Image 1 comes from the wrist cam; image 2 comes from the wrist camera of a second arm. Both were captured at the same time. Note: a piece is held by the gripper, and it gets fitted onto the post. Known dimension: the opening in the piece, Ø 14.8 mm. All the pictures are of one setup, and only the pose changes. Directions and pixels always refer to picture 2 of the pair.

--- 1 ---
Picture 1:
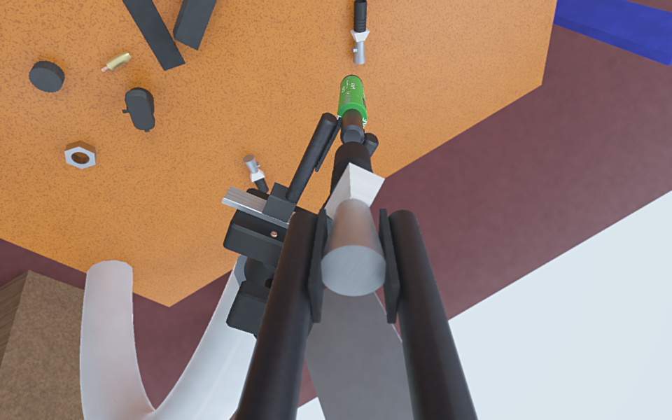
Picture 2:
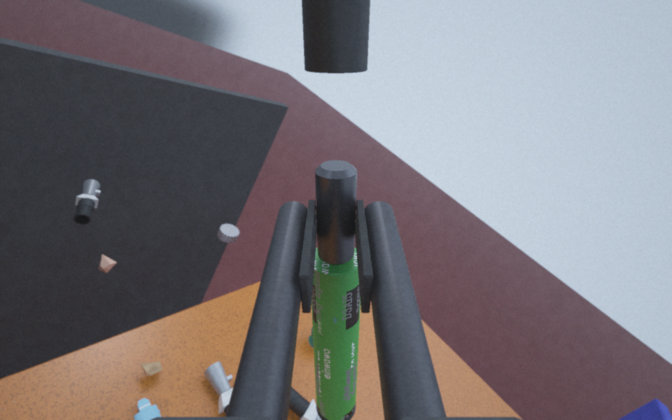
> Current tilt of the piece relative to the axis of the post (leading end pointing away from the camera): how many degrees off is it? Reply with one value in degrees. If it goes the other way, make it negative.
0
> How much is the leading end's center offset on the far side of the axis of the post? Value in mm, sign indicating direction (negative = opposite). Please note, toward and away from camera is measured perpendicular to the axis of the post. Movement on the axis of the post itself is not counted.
0.0
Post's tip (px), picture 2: (335, 165)
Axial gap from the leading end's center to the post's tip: 29.8 mm

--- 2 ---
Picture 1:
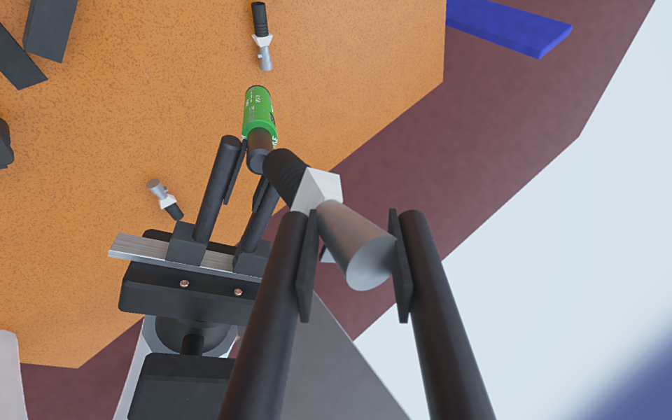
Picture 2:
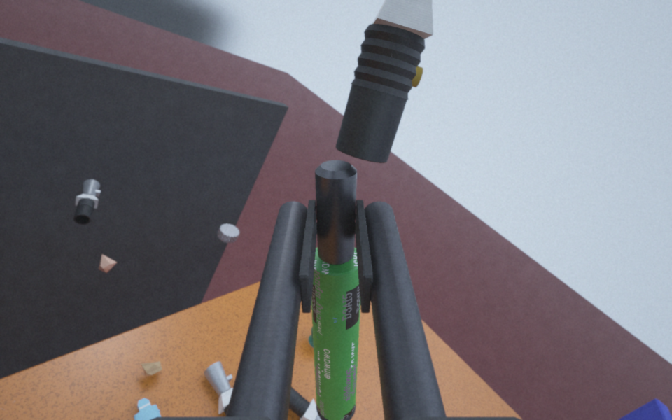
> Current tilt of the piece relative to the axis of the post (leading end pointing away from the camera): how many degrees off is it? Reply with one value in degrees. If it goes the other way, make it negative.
-8
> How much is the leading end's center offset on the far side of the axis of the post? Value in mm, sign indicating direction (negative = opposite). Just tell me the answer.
3.8
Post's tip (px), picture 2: (335, 165)
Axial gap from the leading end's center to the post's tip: 2.7 mm

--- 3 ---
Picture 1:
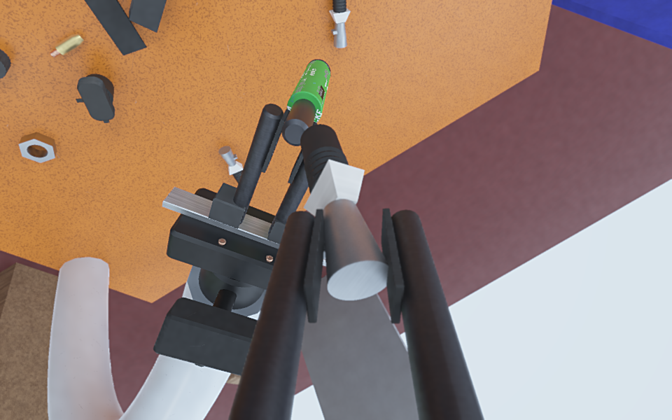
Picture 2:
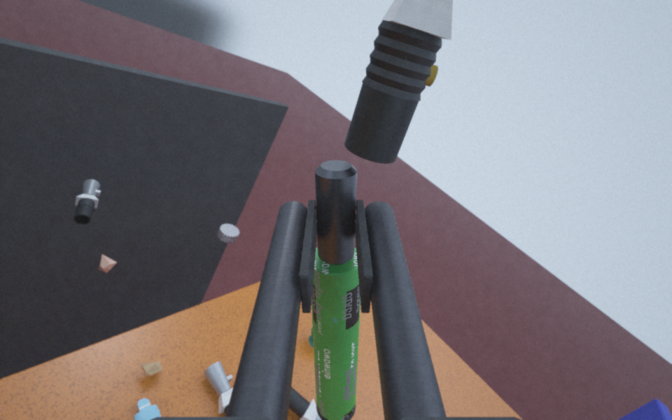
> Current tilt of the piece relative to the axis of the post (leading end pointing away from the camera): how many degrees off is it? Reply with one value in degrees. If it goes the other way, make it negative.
1
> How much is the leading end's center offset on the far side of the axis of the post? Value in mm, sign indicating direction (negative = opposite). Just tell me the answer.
4.3
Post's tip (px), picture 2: (335, 165)
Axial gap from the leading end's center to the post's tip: 3.6 mm

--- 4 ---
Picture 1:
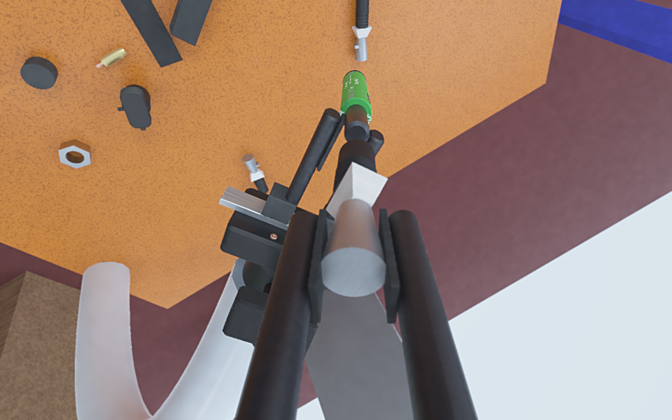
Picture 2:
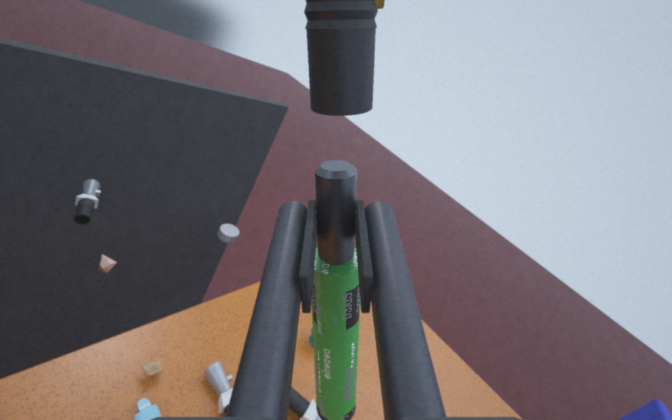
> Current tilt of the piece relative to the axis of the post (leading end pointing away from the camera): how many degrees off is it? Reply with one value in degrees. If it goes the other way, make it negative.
2
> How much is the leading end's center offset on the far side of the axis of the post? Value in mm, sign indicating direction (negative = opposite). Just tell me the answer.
-4.0
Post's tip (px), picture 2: (335, 165)
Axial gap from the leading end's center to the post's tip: 19.6 mm
